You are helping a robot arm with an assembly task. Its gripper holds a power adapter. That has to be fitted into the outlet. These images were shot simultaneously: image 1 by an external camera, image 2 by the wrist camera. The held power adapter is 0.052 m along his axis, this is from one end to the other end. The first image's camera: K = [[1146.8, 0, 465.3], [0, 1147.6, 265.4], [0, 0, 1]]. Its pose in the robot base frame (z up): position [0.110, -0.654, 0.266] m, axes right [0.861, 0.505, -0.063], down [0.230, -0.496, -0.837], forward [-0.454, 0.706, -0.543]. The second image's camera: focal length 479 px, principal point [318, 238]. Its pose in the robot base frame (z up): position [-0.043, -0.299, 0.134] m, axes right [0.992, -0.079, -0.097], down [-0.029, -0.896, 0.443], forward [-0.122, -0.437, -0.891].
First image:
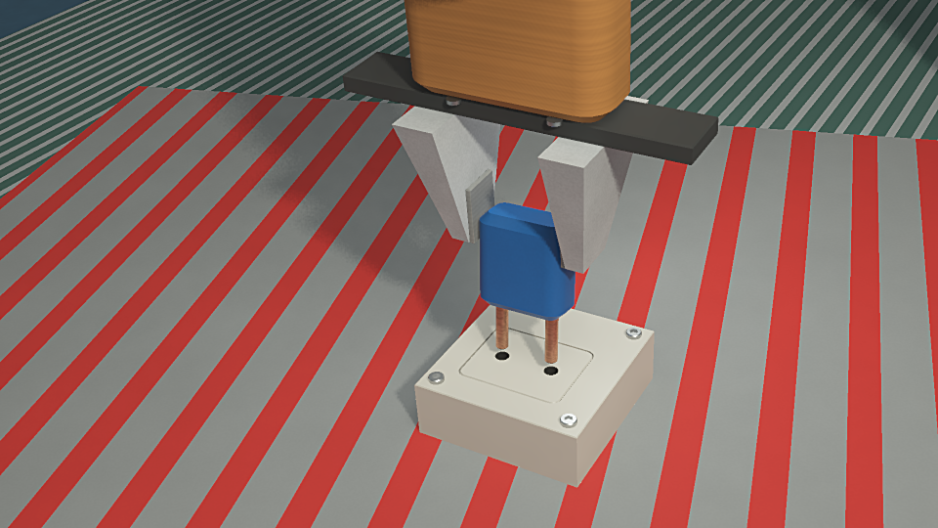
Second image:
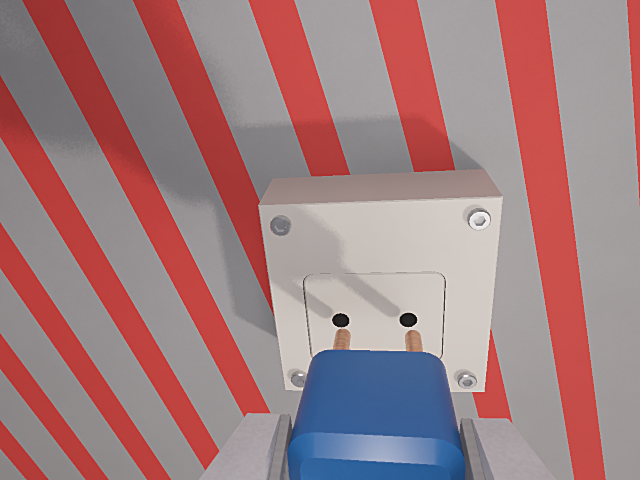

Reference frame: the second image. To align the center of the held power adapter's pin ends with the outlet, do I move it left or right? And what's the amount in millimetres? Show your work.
Tip at [377, 335], outlet at [374, 320]
Gap along the axis ≈ 5.2 mm
Pushed straight in, it lands at [377, 323]
Its miss has a component of 3.1 px right
Scale that way ≈ 3.55 px/mm
Offset = 3.1 / 3.55 = 0.9 mm
So: 0.9 mm left

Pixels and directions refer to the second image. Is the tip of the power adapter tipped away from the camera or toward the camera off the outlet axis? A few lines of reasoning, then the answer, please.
If it were straight, the power adapter would be seen about 38° from end-on
It's seen about 30° from end-on
Its rear end leans 38 - 30 = 8° toward the camera, so its tip points away from the camera
So: away

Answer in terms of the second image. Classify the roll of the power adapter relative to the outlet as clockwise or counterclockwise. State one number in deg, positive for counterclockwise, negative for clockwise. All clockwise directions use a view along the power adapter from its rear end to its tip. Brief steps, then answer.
Across its tip, its midline runs from [335, 334] to [420, 336]
Matched to the outlet, that would run from [335, 334] to [420, 335]
So it's rolled about 1° clockwise
So: -1

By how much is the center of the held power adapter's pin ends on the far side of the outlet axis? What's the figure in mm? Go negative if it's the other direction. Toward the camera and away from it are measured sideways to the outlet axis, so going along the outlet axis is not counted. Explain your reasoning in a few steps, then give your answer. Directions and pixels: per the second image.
The second image: tip at [377, 335], outlet at [374, 320]
The first image: tip at [526, 354], outlet at [526, 363]
Let g be the gap along the axis, d the offset away from the second image's camera, and s the offset to the right in the second image
s ≈ 0.9 mm
In the second image it looks 4.1 mm out along the axis: 0.59 g + 0.81 d = 4.1
In the first image it looks 3.1 mm out along the axis: 0.79 g - 0.53 d - 0.31 s = 3.1
Solving: g = 5.2 mm, d = 1.3 mm
So: 1.3

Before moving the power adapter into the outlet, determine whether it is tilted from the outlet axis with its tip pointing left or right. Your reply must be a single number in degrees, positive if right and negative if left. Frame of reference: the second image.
1

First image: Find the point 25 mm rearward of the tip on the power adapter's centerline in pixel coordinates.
[527, 288]

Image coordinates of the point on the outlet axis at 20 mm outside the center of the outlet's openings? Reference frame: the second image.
[374, 368]

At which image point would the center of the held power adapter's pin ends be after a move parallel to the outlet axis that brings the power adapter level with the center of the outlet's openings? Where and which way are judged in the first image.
[526, 366]
